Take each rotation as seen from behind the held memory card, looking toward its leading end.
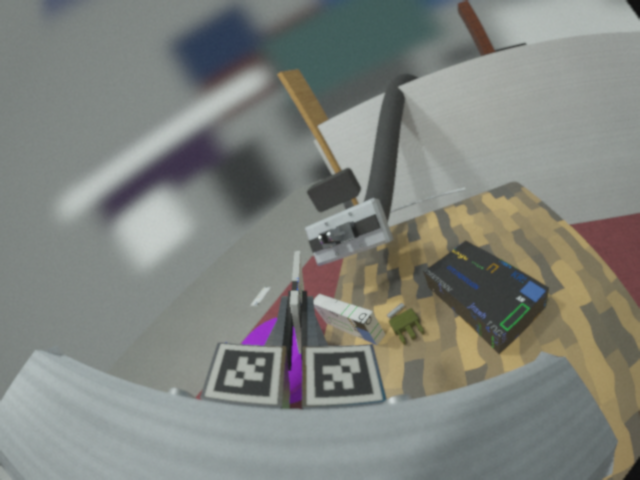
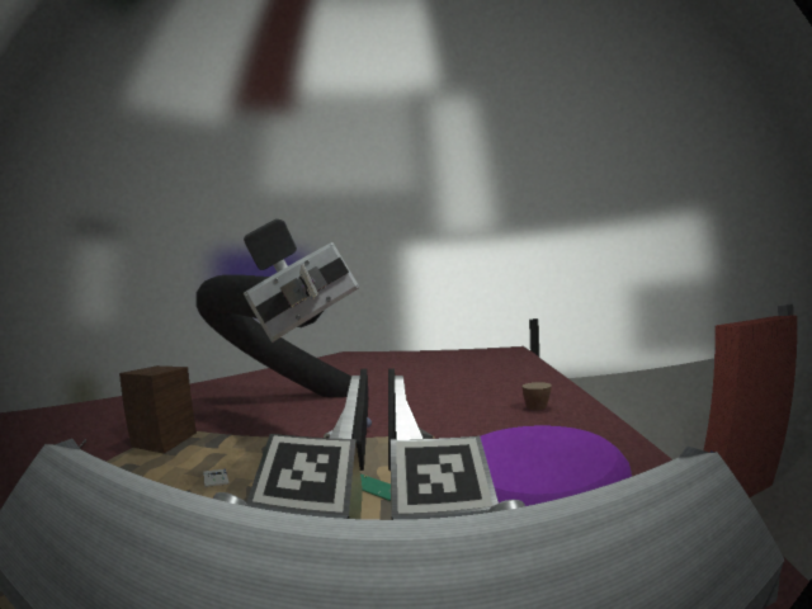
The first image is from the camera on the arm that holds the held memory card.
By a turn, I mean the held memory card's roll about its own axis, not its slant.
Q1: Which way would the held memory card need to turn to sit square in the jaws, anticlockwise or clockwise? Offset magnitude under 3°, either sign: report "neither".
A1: Clockwise
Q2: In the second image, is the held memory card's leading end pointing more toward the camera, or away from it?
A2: Toward
